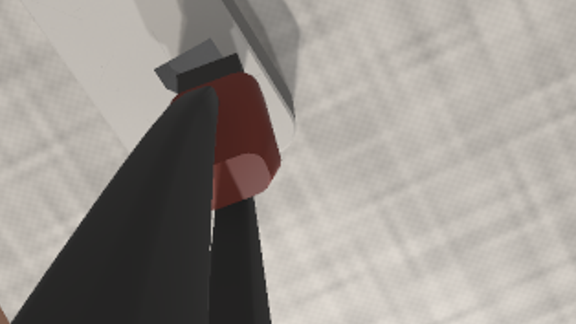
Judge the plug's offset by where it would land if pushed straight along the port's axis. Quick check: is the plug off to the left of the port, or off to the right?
It's off to the right.
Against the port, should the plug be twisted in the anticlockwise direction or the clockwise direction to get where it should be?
anticlockwise
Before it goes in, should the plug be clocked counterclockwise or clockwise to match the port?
counterclockwise
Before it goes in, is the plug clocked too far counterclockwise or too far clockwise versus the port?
clockwise
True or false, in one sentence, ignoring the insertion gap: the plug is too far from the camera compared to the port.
True, it is too far from the camera.
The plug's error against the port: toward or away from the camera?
Away
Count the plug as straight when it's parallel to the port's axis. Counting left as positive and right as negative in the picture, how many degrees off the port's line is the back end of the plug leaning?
-8°
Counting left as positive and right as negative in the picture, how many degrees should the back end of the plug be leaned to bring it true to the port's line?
8°
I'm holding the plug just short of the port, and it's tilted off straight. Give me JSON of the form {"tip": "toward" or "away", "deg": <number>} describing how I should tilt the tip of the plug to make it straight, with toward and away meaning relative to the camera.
{"tip": "away", "deg": 5}
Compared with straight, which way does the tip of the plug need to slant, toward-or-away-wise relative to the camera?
Away from the camera
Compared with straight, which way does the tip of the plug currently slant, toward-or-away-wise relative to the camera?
Toward the camera
